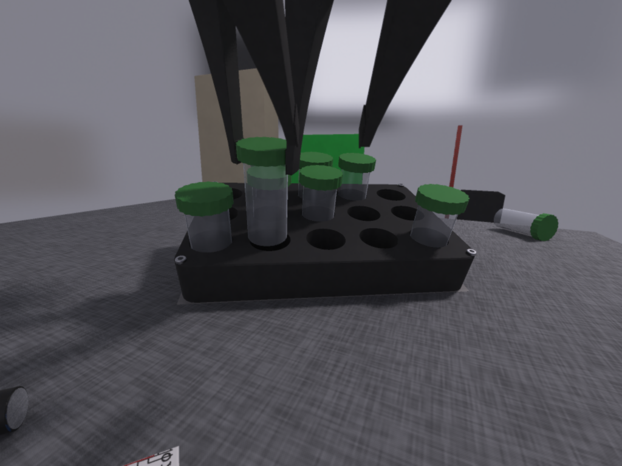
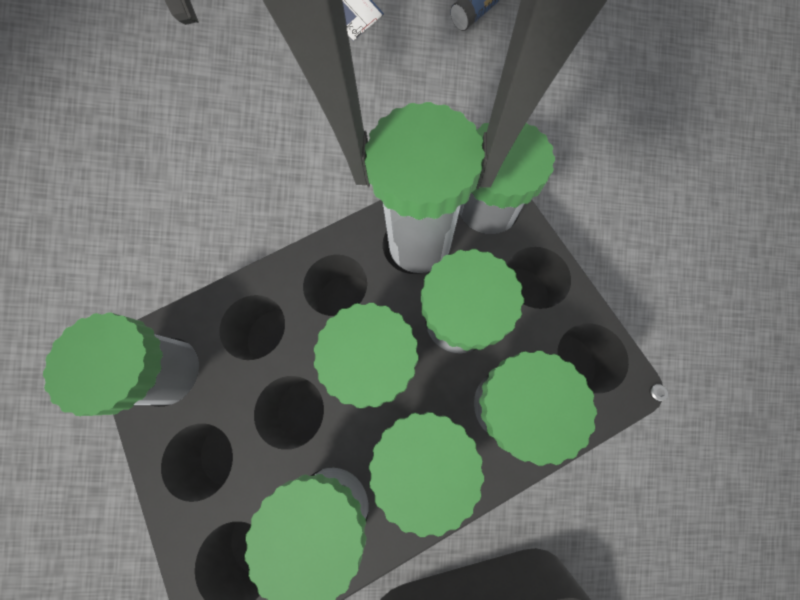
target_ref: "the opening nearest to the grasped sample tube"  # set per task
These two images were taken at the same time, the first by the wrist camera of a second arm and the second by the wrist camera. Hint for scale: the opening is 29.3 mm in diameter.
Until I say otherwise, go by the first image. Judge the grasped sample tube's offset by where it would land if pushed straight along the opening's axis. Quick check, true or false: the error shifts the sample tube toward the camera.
False
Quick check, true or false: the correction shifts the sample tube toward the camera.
True
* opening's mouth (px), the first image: (270, 239)
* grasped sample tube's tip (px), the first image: (267, 236)
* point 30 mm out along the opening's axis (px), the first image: (269, 201)
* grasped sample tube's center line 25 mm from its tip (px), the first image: (266, 205)
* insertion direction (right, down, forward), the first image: [-0.06, 0.86, 0.52]
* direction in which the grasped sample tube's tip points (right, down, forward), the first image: [-0.06, 0.86, 0.52]
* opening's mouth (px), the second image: (414, 244)
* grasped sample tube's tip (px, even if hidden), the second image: (419, 245)
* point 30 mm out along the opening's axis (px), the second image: (414, 212)
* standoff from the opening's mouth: 1.2 mm
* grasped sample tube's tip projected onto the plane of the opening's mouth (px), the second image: (419, 246)
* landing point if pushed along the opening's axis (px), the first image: (267, 237)
